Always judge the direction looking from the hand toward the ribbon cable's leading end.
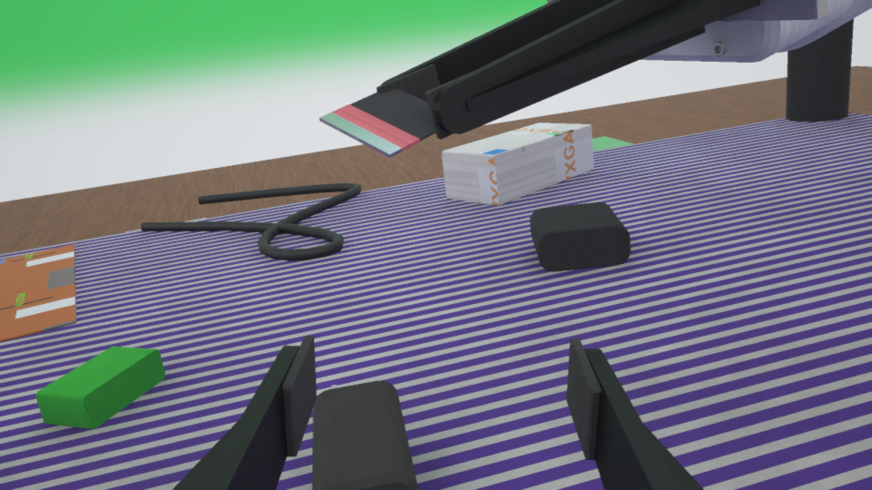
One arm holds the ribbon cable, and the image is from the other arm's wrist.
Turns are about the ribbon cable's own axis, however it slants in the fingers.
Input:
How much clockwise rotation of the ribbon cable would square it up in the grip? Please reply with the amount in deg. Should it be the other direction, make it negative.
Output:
19
